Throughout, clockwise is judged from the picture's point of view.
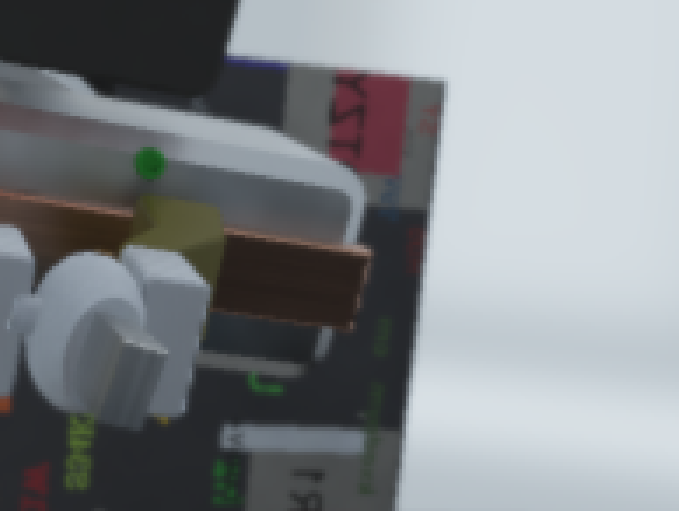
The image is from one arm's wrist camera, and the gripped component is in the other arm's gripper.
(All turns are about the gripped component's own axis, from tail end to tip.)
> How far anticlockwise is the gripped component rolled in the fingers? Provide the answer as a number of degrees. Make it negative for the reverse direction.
-9
